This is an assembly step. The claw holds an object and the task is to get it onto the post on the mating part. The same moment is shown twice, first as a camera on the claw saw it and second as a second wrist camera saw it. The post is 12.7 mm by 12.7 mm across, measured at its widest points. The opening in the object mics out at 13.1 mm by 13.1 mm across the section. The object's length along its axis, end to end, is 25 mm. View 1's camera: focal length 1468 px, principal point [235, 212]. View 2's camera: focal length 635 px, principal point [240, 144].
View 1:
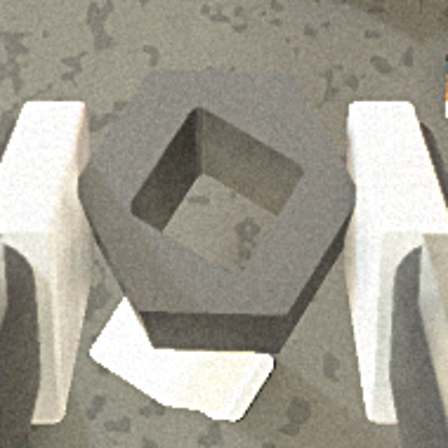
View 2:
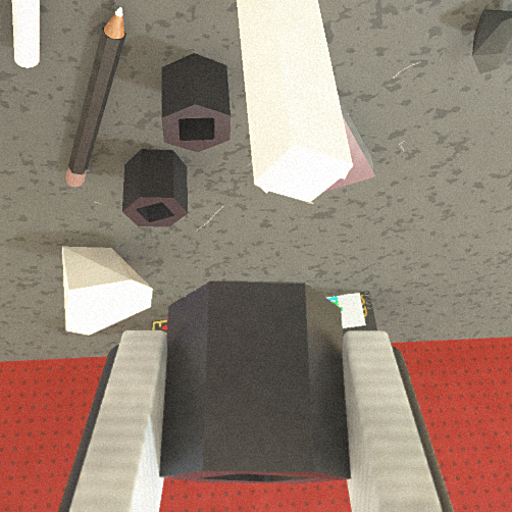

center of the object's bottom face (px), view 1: [219, 246]
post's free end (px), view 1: [153, 338]
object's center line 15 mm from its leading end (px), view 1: [217, 215]
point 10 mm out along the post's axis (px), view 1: [142, 333]
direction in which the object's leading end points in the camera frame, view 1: [0.00, 0.24, 0.97]
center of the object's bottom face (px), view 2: [254, 305]
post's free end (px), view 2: [304, 184]
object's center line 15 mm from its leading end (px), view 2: [255, 401]
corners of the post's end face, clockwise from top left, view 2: [262, 192], [297, 160], [347, 176], [310, 205]
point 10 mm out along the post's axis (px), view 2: [312, 236]
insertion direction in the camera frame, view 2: [-0.07, -0.80, 0.60]
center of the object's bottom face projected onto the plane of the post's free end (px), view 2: [247, 216]
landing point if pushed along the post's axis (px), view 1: [231, 262]
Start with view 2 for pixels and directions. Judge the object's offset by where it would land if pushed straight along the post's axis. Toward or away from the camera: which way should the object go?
Toward the camera
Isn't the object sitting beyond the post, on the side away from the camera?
Yes
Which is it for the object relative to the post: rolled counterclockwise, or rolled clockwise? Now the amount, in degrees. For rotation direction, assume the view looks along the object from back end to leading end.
1.3° counterclockwise
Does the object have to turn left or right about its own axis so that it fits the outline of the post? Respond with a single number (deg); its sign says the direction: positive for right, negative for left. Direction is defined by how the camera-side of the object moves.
1.3
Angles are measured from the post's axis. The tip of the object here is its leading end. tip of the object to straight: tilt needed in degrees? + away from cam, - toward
+5.2°
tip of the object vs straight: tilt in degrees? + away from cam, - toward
-5.2°
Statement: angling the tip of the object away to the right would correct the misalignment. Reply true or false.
false
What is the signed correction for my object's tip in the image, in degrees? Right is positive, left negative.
-4.9°
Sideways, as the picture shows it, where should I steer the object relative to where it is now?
Further right
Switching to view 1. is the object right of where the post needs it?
yes
